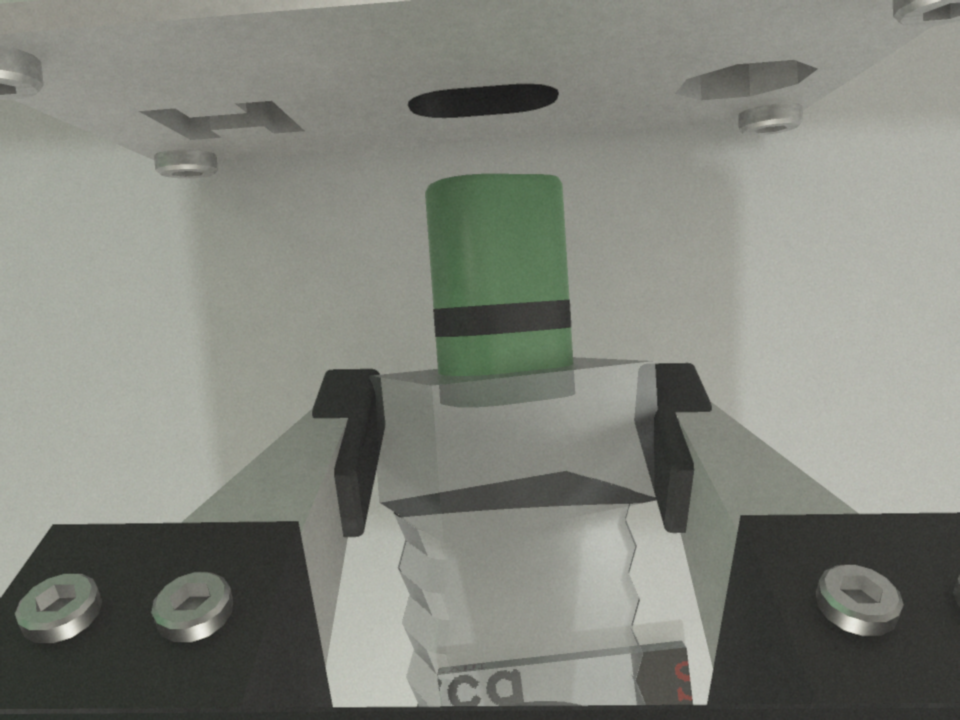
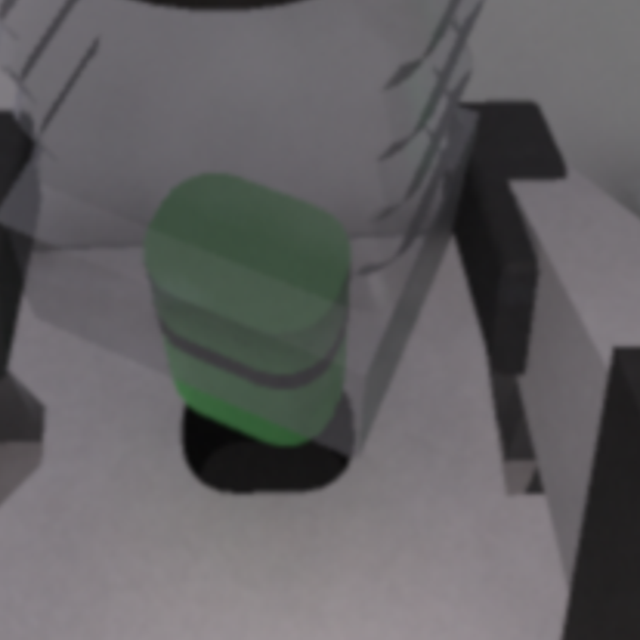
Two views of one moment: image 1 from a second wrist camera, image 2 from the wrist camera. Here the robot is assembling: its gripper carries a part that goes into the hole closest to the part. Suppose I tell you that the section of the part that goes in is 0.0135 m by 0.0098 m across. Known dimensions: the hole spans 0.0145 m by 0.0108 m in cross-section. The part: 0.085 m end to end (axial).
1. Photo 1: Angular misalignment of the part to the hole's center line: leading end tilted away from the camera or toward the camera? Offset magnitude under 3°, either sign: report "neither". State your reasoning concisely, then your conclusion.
If it were straight, the part would be seen about 81° from end-on
It's seen about 81° from end-on
Its tail end leans 81 - 81 = 0°
Final answer: neither
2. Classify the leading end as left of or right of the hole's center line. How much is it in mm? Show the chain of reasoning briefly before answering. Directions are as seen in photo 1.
Leading end at [493, 182], hole at [483, 102]
Gap along the axis ≈ 7.5 mm
Pushed straight in, it lands at [488, 106]
Its miss has a component of 4.8 px right
Scale that way ≈ 10.22 px/mm
Offset = 4.8 / 10.22 = 0.5 mm
Final answer: 0.5 mm right
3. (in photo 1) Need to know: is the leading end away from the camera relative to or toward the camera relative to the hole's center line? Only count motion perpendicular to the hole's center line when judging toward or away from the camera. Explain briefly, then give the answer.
Photo 1: leading end at [493, 182], hole at [483, 102]
Photo 2: leading end at [258, 375], hole at [267, 428]
Let g be the gap along the axis, d the offset away from photo 1's camera, and s the offset to the right in photo 1
s ≈ 0.5 mm
In photo 1 it looks 7.7 mm out along the axis: 0.97 g + 0.25 d = 7.7
In photo 2 it looks 4.2 mm out along the axis: 0.34 g + 0.94 d + 0.04 s = 4.2
Solving: g = 7.5 mm, d = 1.7 mm
Final answer: away
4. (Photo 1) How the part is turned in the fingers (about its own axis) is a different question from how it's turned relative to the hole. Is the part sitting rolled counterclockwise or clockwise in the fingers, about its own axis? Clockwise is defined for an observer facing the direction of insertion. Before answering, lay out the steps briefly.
Across its leading end, its midline runs from [433, 182] to [549, 182]
Square in the fingers, that would run from [429, 187] to [557, 177]
So it's rolled about 26° clockwise
Final answer: clockwise
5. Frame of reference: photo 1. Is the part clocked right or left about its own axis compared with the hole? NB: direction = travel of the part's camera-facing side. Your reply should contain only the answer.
right
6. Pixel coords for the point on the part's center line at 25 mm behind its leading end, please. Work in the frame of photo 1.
[510, 430]
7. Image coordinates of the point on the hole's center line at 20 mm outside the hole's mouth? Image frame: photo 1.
[497, 308]
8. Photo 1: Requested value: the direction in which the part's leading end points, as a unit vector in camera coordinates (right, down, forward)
[-0.07, -1.00, -0.07]
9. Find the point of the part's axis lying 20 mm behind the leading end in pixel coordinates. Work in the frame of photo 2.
[247, 261]
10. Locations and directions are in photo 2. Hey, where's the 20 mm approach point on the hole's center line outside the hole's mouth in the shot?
[259, 331]
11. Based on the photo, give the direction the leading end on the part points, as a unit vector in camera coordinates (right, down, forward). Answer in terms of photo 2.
[0.08, 0.56, 0.82]
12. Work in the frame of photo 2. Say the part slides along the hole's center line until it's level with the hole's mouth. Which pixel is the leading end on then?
[261, 408]
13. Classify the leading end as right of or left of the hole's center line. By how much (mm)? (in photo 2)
0.4 mm left
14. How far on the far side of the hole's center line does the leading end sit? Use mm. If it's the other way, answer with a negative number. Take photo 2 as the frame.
1.8
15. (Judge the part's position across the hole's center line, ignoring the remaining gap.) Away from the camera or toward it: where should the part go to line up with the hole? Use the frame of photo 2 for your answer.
Toward it
